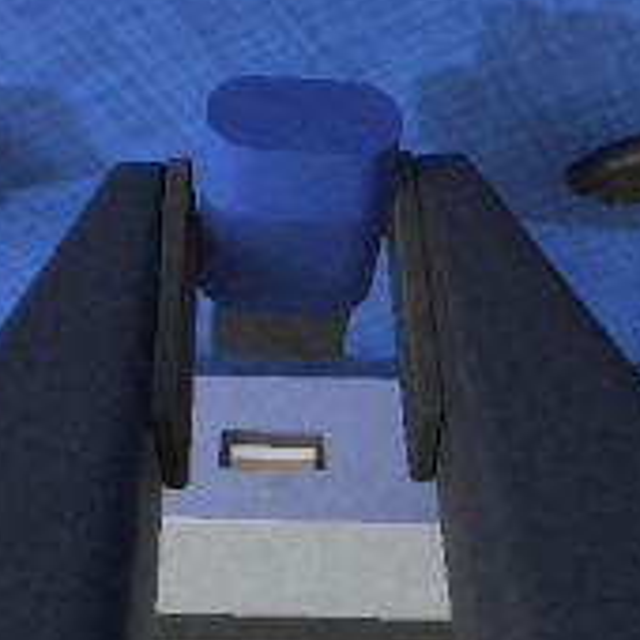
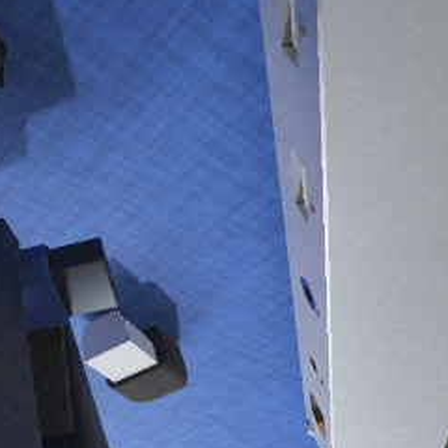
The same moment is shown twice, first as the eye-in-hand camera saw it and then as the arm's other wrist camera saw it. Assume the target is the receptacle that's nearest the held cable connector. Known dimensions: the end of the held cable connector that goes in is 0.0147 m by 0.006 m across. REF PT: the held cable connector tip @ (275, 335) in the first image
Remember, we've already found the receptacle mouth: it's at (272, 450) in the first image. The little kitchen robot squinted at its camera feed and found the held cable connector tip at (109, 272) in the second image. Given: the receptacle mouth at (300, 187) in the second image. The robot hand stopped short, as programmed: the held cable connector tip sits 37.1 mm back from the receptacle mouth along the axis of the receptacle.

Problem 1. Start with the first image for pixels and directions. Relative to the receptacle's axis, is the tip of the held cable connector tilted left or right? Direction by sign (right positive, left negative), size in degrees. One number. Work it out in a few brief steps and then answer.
Tip at (275, 335)
30 mm back along its center line: (301, 139)
If it were straight, that would be at (265, 152)
The difference has a component of 37.1 px right
At about 10.84 px/mm, that's 37.1 / 10.84 = 3.4 mm
Its rear end leans asin(3.4 / 30) = 7° that way, so its tip points left
So: -7
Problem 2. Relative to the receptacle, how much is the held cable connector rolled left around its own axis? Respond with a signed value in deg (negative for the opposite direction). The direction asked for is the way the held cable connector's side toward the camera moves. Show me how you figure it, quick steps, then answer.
Across its tip, its midline runs from (210, 333) to (340, 338)
Matched to the receptacle, that would run from (210, 330) to (340, 341)
So it's rolled about 3° right
So: -3
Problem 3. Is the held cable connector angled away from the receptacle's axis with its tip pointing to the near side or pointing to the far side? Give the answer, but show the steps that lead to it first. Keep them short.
Tip at (275, 335)
30 mm back along its center line: (301, 139)
If it were straight, that would be at (265, 152)
The difference has a component of 11.9 px to the far side
At about 7.87 px/mm, that's 11.9 / 7.87 = 1.5 mm
Its rear end leans asin(1.5 / 30) = 3° that way, so its tip points to the near side
So: near side
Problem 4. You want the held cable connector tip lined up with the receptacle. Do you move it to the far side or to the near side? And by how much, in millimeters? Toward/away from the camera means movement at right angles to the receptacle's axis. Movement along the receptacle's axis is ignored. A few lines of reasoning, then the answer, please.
The first image: tip at (275, 335), receptacle at (272, 450)
The second image: tip at (109, 272), receptacle at (300, 187)
Let g be the gap along the axis, d the offset away from the first image's camera, and s the offset to the right in the first image
s ≈ 1.4 mm
In the first image it looks 12.5 mm out along the axis: 0.48 g + 0.88 d - 0.01 s = 12.5
In the second image it looks 35.2 mm out along the axis: 0.98 g + 0.16 d - 0.14 s = 35.2
Solving: g = 37.1 mm, d = -6.0 mm
So: far side, 6.0 mm
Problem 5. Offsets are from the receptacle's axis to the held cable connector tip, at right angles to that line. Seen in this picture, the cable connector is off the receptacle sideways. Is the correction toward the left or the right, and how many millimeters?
Toward the left, 1.4 mm
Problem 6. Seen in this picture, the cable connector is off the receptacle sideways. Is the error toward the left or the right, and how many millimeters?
Toward the right, 1.4 mm
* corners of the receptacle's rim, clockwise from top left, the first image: (221, 429), (325, 431), (324, 471), (217, 469)
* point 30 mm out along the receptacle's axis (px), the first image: (263, 329)
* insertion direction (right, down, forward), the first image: [0.01, 0.64, 0.77]
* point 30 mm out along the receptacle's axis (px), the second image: (141, 245)
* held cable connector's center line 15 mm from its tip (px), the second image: (35, 289)
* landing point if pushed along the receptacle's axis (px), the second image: (312, 201)
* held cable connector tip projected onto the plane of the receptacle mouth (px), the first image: (284, 487)
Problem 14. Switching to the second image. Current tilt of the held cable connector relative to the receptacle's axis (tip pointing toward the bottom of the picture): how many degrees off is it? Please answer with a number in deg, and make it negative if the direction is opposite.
7
